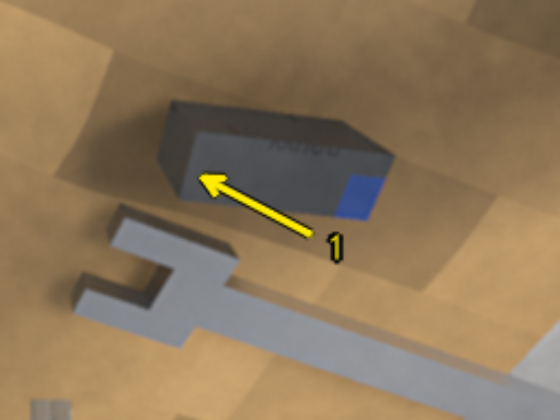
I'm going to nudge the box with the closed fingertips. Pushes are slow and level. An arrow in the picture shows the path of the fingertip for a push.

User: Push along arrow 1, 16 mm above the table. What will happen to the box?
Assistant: It slides, and turns clockwise by about 10° (seen from above).
